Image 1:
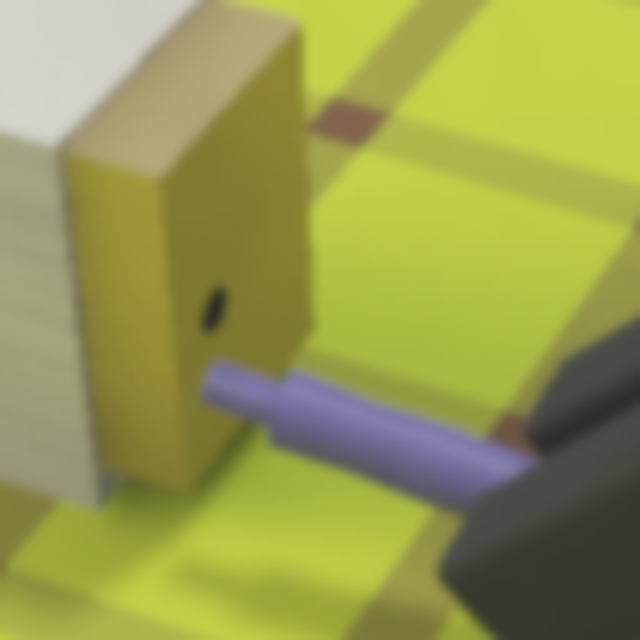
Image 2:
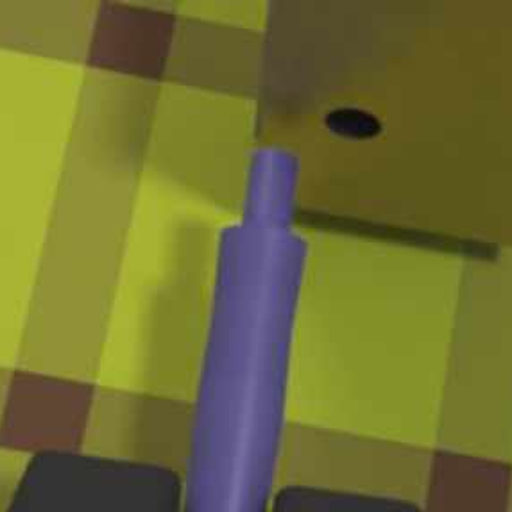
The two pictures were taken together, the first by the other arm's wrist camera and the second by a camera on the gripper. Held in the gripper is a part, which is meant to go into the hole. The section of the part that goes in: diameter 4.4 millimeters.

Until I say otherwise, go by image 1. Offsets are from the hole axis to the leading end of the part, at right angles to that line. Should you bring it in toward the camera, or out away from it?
Out away from it
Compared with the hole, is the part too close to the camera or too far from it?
Too close
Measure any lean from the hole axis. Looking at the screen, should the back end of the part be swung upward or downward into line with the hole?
upward
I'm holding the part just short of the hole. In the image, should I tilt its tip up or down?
Down
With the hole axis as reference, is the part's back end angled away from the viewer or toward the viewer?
Away
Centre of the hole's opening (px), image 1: (215, 310)
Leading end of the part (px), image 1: (211, 383)
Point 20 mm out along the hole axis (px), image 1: (401, 367)
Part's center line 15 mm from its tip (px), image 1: (353, 435)
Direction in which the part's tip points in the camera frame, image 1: [-0.92, -0.34, 0.19]
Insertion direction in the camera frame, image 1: [-0.92, -0.29, 0.28]
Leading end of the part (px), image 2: (275, 158)
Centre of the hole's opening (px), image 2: (353, 124)
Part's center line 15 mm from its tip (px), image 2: (252, 318)
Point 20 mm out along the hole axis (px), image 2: (318, 334)
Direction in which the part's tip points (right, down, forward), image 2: [0.13, -0.98, 0.14]
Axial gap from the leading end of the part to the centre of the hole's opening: 2.8 mm
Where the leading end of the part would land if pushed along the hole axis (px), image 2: (280, 130)
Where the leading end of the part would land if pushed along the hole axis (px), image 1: (186, 374)
